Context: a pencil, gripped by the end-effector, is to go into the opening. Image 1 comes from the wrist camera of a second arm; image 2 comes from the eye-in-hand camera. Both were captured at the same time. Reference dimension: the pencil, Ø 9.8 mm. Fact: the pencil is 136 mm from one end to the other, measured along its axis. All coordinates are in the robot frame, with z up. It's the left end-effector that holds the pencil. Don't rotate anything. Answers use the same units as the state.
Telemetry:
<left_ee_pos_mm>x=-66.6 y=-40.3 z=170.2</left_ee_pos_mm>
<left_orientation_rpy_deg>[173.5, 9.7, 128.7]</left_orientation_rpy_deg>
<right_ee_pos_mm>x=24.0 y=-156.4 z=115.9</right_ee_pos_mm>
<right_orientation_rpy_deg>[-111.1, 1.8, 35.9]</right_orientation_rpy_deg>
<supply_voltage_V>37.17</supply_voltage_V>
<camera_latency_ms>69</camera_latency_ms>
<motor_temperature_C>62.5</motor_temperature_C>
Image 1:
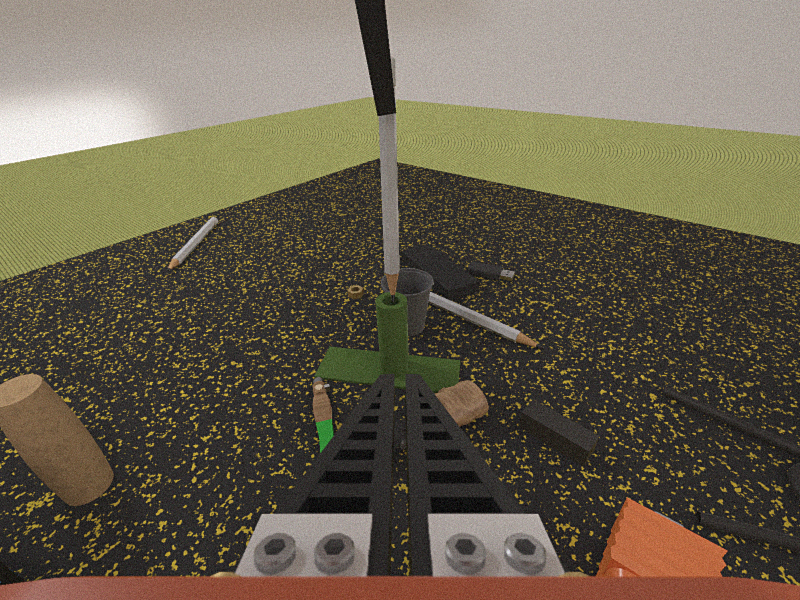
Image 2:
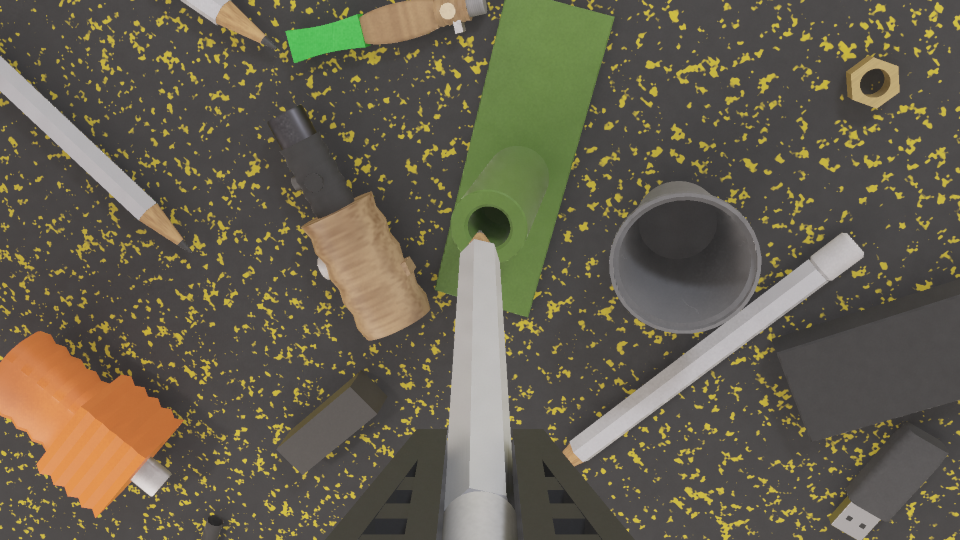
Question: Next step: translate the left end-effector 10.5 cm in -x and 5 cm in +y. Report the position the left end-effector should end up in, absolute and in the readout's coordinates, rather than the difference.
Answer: x=-171.6 y=9.7 z=170.2
